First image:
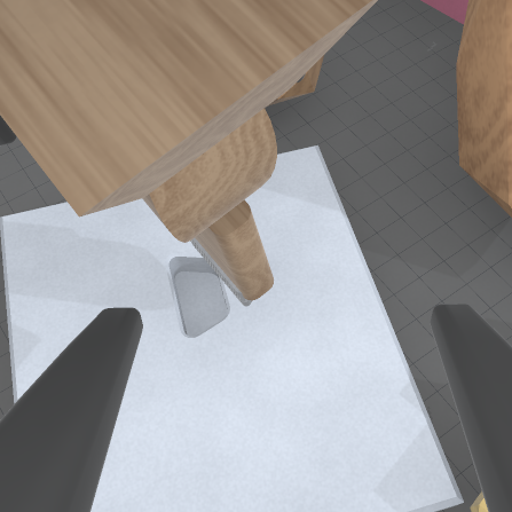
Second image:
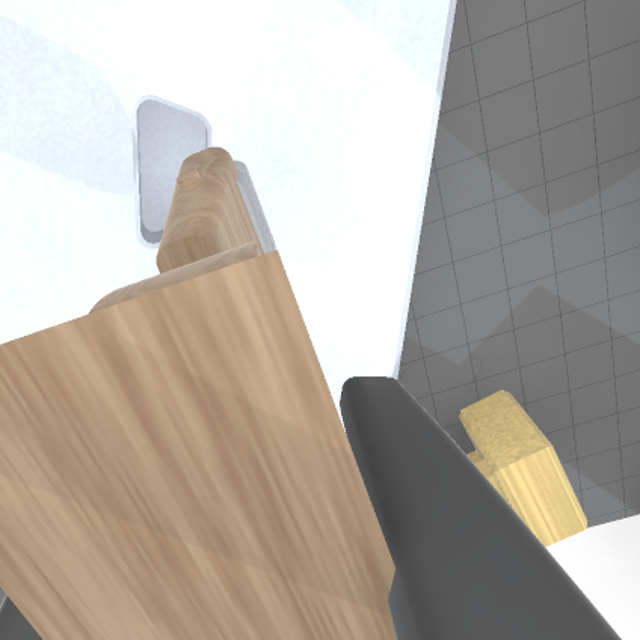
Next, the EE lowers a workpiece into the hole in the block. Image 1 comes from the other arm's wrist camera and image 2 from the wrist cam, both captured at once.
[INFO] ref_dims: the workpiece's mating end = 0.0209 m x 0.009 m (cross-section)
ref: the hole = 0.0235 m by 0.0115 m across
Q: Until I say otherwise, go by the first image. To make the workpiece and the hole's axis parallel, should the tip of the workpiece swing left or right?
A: left

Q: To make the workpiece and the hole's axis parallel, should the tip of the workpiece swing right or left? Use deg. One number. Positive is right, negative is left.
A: -7

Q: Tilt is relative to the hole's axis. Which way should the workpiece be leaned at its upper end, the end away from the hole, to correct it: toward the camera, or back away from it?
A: Back away from it

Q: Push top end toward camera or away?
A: away

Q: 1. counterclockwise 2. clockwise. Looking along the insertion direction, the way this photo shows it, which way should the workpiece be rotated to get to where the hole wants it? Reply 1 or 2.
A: 2

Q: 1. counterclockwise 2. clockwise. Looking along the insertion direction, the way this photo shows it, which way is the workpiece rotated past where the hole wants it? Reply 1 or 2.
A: 1

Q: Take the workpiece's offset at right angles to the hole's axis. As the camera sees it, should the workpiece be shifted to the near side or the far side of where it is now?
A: the far side

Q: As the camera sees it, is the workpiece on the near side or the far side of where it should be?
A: the near side

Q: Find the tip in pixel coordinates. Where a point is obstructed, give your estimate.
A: [235, 267]

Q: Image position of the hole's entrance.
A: [198, 290]

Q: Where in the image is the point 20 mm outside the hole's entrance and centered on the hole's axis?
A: [183, 243]

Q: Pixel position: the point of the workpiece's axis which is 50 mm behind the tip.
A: [170, 121]

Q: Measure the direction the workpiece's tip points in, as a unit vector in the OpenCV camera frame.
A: [0.09, 0.25, 0.96]

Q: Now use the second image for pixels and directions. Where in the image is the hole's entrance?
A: [172, 175]

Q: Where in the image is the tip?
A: [235, 210]

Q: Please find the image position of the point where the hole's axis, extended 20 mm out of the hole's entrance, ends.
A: [171, 205]

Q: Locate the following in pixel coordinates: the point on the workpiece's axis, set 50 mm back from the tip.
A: [206, 391]

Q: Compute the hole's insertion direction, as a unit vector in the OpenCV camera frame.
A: [0.01, -0.51, 0.86]

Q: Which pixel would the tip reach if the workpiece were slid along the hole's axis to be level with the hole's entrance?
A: [230, 193]

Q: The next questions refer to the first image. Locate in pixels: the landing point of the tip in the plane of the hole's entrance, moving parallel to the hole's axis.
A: [239, 290]

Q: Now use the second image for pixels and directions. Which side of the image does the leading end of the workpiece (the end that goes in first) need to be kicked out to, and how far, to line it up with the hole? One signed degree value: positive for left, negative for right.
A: 7°
